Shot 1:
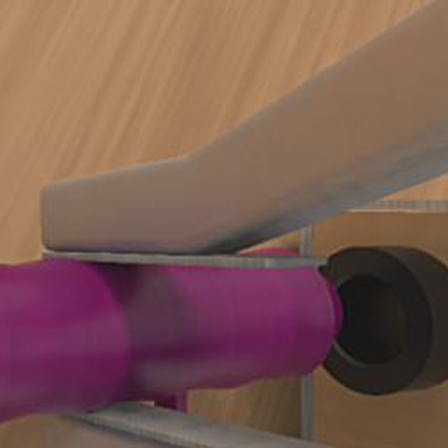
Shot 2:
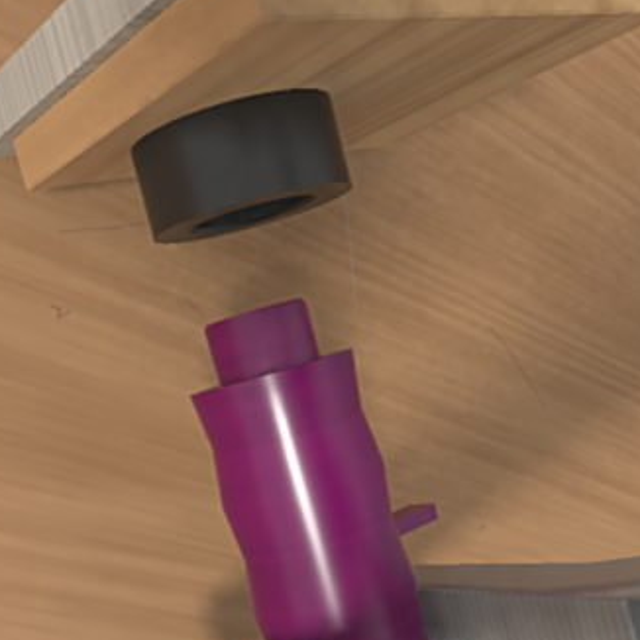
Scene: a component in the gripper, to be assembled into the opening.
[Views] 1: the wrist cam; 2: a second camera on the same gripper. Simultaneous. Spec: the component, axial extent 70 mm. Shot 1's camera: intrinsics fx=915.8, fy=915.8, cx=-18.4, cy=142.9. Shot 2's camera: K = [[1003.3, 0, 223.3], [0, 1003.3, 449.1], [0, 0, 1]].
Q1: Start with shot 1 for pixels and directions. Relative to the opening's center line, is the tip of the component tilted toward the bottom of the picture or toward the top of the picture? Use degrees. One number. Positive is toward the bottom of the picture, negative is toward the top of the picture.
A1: -1.3

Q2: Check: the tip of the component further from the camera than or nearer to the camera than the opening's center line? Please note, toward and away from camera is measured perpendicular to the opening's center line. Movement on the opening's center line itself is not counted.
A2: further

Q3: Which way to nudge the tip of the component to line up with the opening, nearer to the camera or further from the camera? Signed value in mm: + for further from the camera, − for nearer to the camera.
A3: -1.5
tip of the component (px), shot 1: (309, 309)
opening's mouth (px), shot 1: (364, 320)
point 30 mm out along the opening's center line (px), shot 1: (233, 330)
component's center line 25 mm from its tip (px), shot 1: (195, 320)
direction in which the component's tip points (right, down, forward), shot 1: [0.85, 0.03, 0.53]
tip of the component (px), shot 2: (253, 312)
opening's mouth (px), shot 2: (252, 214)
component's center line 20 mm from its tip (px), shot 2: (299, 474)
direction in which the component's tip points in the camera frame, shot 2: [-0.28, -0.96, -0.08]
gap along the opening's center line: 10.9 mm
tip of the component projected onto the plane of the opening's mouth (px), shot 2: (230, 221)
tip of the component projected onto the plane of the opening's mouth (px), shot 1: (353, 306)

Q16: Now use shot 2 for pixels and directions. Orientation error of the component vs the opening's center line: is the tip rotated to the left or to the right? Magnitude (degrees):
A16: 1.4° left

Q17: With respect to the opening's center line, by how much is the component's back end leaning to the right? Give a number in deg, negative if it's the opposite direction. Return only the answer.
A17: +1.4
